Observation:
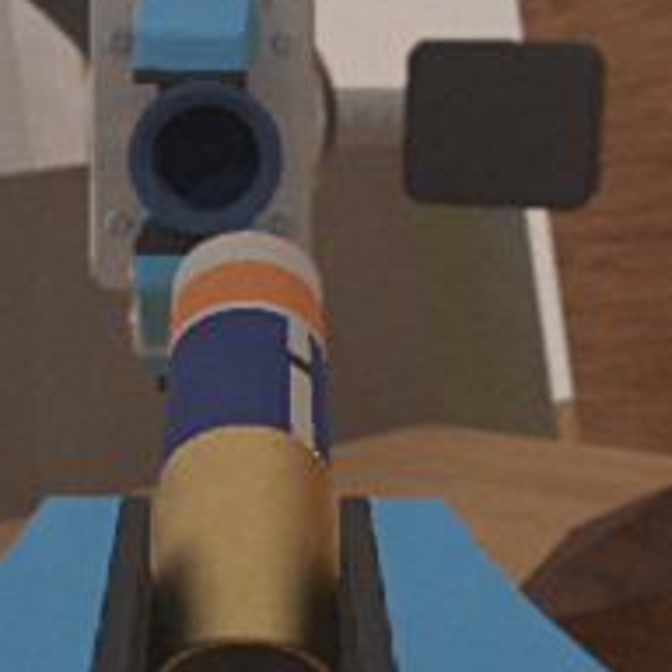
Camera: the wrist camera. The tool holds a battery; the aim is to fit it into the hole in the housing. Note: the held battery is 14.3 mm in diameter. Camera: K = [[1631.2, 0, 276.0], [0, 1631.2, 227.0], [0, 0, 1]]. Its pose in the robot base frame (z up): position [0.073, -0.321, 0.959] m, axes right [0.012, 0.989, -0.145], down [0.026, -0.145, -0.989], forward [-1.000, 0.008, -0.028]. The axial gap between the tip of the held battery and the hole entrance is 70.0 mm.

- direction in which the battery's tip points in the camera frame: [-0.01, -0.56, 0.83]
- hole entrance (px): [205, 158]
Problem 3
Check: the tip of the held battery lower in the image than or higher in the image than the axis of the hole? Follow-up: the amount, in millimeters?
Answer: lower, 11.2 mm
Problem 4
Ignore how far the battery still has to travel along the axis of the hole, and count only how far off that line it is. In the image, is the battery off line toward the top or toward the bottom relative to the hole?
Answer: Toward the bottom
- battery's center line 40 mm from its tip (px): [244, 601]
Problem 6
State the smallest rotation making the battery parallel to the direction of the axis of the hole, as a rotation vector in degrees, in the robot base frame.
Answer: [0, -30, 5]
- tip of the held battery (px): [247, 290]
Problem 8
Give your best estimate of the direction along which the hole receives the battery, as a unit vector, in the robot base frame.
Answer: [-1.00, 0.00, 0.04]
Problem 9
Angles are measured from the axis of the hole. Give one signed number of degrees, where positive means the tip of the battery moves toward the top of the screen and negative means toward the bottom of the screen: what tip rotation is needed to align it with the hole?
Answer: -31
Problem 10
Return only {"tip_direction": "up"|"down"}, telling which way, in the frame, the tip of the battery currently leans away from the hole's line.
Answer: {"tip_direction": "up"}
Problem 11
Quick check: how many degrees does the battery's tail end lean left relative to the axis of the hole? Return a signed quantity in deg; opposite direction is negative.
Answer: 0
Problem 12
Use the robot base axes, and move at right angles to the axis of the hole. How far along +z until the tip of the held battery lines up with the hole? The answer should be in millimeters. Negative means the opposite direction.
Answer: 11.9
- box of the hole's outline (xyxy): [151, 104, 259, 212]
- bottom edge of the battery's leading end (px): [247, 348]
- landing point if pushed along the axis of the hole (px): [247, 238]
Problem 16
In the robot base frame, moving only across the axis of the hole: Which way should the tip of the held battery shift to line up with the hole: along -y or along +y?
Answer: -y
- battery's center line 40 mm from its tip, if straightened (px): [246, 346]
